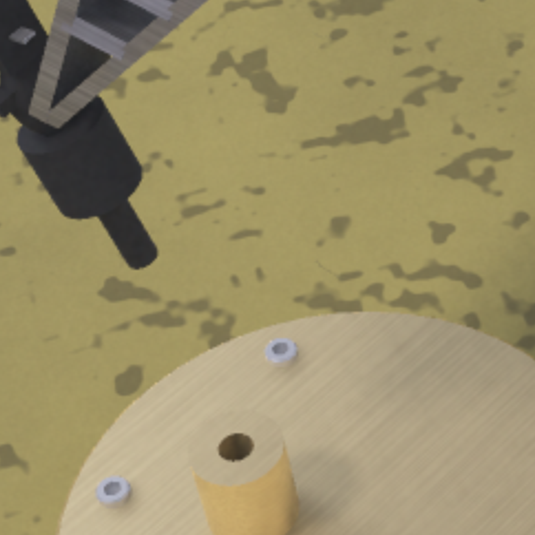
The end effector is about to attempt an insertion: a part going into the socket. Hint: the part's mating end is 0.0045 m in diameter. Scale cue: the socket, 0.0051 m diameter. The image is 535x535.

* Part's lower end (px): (143, 258)
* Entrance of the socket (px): (235, 447)
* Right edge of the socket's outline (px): (253, 442)
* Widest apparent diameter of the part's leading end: 34 px
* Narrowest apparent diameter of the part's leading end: 19 px
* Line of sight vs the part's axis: 57°
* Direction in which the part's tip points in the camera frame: [0.29, 0.69, 0.66]
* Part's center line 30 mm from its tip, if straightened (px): (92, 87)
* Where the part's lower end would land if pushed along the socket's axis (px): (188, 408)

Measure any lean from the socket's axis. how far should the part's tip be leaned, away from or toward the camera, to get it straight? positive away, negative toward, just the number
+10°

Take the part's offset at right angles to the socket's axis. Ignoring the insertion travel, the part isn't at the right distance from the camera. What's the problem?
It's too far from the camera.

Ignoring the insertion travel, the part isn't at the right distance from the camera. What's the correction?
Bring it closer to the camera.

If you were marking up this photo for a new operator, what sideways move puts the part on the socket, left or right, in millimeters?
Right, 4.9 mm

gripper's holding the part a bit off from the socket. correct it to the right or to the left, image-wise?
to the right

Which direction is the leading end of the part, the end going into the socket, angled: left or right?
right
